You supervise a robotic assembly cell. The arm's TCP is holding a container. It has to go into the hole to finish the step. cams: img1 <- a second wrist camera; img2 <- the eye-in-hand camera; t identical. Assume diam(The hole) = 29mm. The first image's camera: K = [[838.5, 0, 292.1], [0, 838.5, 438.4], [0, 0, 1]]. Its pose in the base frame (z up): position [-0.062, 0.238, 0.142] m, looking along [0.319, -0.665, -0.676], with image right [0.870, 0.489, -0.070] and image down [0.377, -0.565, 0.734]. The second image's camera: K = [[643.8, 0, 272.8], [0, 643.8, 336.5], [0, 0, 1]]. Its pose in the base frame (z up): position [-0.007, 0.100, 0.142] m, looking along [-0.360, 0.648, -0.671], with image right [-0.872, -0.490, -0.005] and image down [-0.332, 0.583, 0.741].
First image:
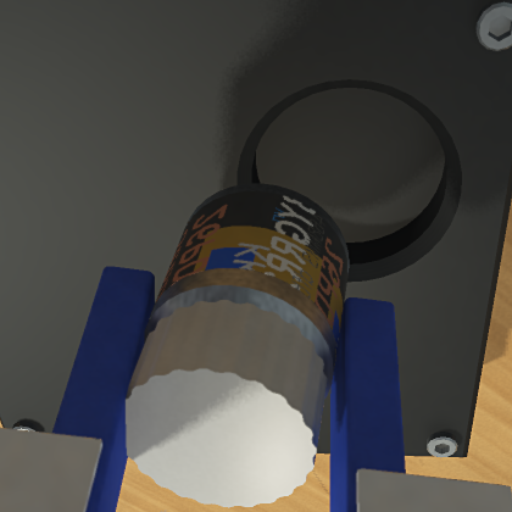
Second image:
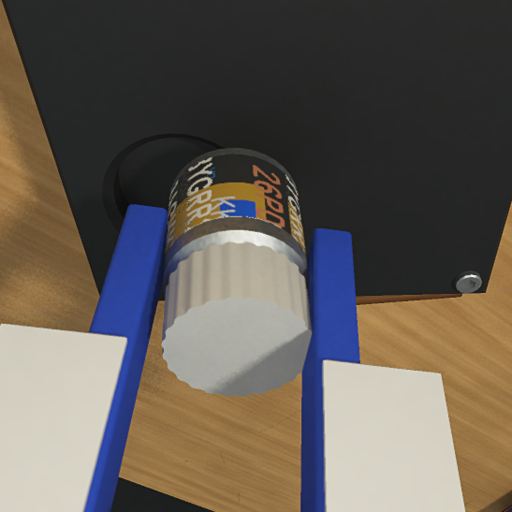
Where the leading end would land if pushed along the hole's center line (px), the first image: [271, 226]
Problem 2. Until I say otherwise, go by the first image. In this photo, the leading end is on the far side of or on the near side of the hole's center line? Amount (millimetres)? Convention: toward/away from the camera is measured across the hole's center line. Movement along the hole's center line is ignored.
7 mm to the far side
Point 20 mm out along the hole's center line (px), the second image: [171, 268]
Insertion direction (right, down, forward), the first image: [0.07, -0.73, 0.68]
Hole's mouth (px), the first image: [348, 190]
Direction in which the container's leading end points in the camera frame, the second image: [-0.06, -0.75, 0.66]
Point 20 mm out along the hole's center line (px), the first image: [344, 272]
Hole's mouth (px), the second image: [182, 204]
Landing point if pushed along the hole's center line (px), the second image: [235, 178]
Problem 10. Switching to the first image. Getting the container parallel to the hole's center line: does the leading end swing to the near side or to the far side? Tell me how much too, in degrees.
0 degrees
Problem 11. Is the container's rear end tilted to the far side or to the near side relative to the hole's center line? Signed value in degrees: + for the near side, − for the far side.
0
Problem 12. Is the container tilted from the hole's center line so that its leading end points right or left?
Right
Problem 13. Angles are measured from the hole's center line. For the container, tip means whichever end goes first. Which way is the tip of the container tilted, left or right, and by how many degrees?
Right, 4 degrees
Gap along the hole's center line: 7 mm
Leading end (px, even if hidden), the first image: [267, 252]
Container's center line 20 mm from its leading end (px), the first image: [244, 338]
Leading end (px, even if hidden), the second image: [234, 198]
